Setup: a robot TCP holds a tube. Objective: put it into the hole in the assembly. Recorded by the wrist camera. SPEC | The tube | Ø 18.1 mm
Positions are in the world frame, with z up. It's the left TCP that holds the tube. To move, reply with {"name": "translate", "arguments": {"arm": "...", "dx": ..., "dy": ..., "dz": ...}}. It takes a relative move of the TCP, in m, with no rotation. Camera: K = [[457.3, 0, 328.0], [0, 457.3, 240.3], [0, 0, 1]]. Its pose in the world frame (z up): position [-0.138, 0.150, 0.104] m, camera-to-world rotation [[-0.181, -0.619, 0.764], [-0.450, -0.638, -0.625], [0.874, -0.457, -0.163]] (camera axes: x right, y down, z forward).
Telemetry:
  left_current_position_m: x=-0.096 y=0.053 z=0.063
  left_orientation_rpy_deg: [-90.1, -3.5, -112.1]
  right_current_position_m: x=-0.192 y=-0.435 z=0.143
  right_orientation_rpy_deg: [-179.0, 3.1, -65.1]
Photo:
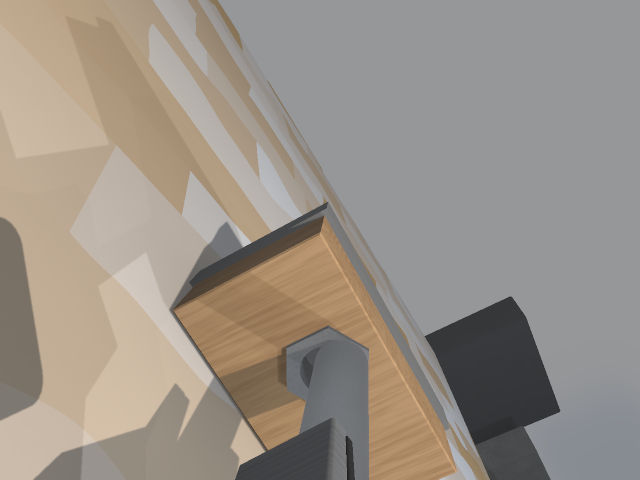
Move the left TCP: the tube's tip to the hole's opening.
{"name": "translate", "arguments": {"arm": "left", "dx": 0.002, "dy": -0.002, "dz": -0.006}}
